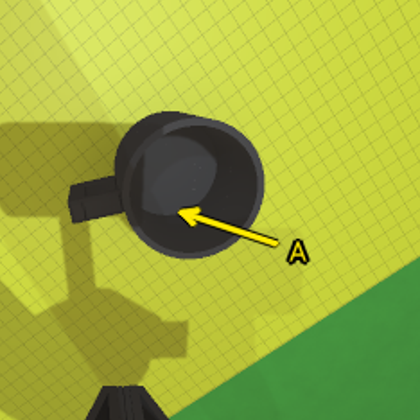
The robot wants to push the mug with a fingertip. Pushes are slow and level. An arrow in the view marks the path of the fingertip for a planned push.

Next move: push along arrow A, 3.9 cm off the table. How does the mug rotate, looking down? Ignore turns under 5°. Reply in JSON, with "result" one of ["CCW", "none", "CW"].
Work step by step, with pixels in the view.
The push goes from (275, 243) to (181, 212).
In the view, it goes mostly left.
The center of mass is at (166, 178).
The push's line passes below the center of mass.
Pushing left, below the center of mass, turns it clockwise.
Answer: {"result": "CW"}
